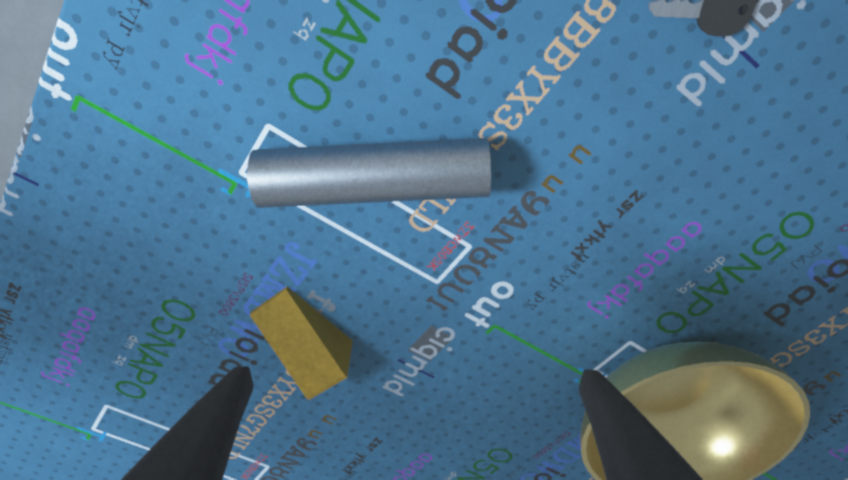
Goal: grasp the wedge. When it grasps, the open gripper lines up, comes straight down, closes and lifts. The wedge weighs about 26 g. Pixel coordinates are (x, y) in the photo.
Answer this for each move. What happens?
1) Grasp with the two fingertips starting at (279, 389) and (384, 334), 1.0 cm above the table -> It's held firmly, and lifts cleanly.
